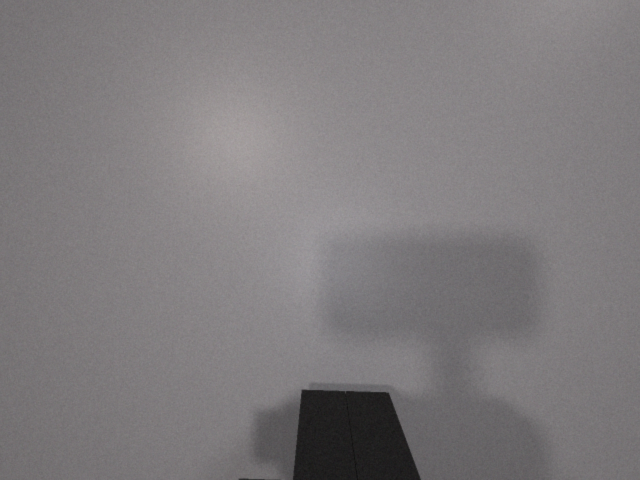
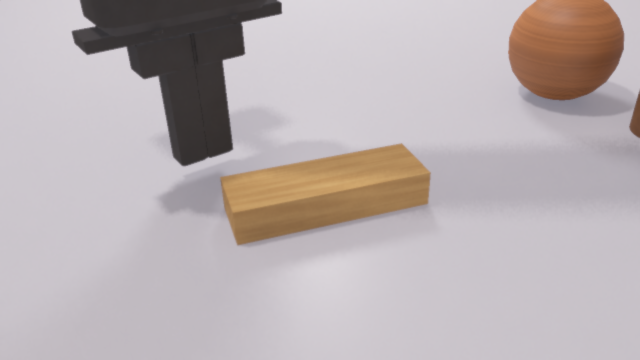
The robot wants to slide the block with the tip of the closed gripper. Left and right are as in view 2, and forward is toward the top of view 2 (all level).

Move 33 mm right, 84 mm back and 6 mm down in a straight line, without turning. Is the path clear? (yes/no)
no
